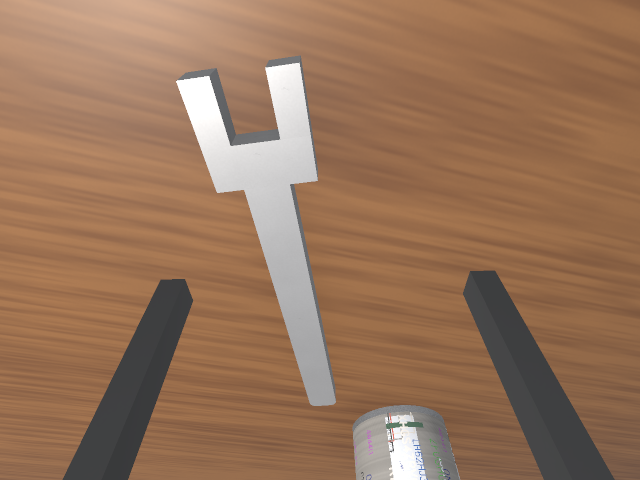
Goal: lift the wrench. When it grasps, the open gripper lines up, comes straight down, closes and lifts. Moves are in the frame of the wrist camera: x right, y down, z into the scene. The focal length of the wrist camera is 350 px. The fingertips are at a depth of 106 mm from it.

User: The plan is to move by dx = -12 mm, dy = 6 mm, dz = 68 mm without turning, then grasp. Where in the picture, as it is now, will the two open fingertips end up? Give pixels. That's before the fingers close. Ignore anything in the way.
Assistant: (216, 279) and (383, 275)

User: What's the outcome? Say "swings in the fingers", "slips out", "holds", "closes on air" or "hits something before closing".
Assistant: holds

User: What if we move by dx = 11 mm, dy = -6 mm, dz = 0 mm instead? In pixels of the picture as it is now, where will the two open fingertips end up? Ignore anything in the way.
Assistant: (225, 267) and (500, 260)

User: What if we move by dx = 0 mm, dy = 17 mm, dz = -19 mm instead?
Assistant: (162, 364) and (496, 356)

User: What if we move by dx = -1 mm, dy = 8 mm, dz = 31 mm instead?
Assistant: (218, 296) and (429, 291)

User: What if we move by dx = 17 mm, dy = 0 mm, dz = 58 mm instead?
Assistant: (271, 270) and (448, 265)
